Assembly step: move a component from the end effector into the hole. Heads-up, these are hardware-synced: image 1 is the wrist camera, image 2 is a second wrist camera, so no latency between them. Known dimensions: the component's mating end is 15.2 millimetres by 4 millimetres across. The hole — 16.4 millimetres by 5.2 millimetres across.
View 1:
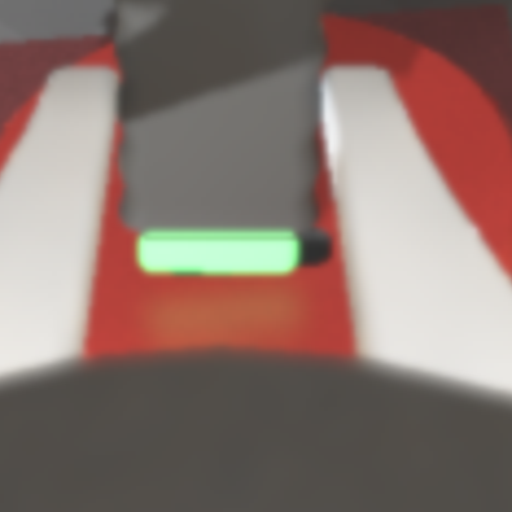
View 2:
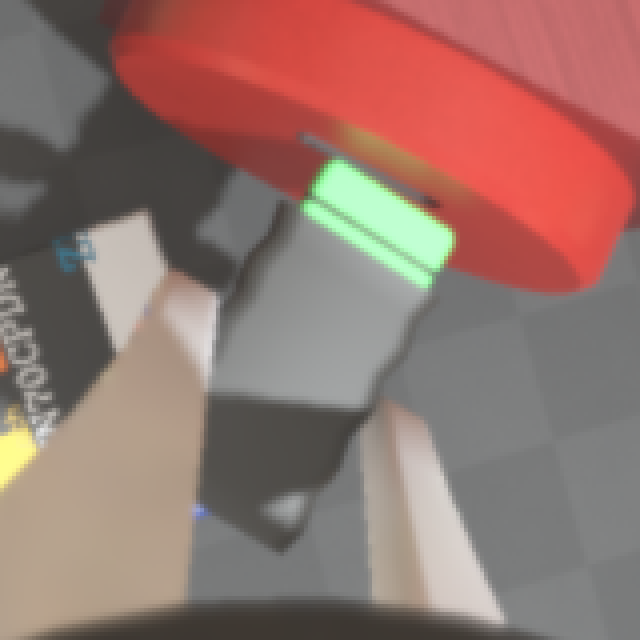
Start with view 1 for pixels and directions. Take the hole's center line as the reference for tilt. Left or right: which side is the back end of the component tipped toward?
Right
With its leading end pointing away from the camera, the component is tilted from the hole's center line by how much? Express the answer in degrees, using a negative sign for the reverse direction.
-1
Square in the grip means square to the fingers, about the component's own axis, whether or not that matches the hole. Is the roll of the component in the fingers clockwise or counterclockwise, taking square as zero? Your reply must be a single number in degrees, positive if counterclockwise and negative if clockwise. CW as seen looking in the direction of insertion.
0
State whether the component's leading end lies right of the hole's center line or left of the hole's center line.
Left
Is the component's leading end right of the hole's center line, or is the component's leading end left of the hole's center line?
Left
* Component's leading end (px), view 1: [218, 256]
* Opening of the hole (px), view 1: [249, 251]
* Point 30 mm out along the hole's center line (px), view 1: [226, 13]
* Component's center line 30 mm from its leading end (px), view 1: [220, 10]
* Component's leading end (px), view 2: [390, 198]
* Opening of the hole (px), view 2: [368, 170]
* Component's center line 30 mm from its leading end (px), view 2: [237, 456]
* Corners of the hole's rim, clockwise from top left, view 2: [292, 136], [301, 130], [445, 205], [432, 209]
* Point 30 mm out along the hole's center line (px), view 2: [239, 437]
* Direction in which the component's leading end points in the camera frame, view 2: [0.51, -0.85, 0.11]
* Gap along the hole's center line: 1.8 mm
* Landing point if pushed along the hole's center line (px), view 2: [398, 182]
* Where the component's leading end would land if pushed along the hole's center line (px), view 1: [220, 269]
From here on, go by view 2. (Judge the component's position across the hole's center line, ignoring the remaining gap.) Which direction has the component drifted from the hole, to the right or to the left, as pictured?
It has drifted to the right.
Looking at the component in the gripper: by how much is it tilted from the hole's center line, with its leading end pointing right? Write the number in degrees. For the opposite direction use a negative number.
5
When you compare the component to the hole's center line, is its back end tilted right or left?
Left
